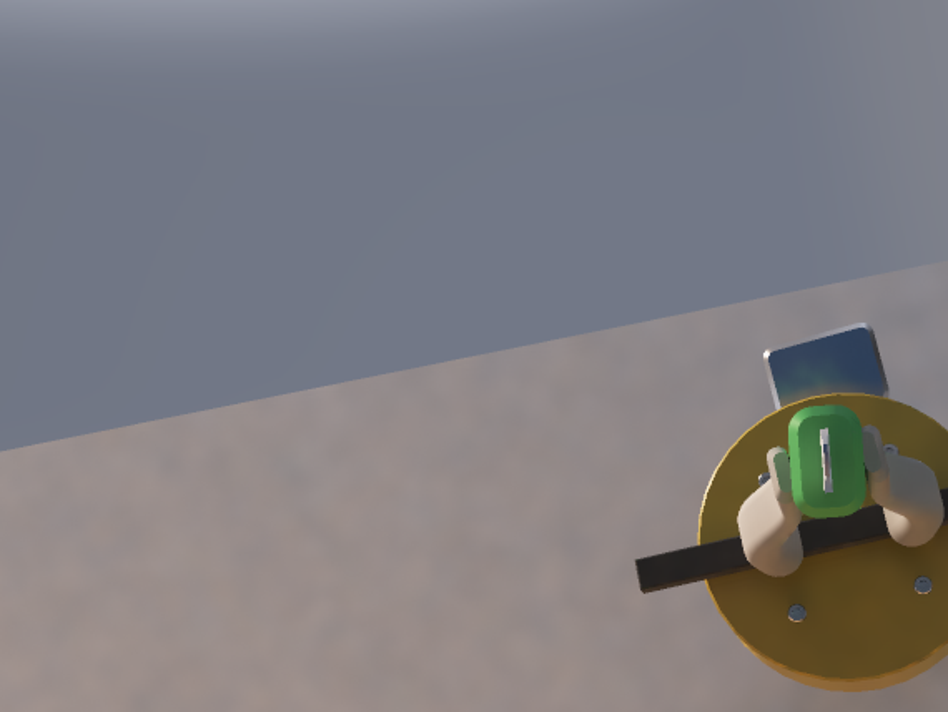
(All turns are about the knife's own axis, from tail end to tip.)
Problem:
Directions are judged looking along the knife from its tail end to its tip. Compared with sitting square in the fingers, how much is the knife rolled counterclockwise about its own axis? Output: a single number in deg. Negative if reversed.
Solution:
9
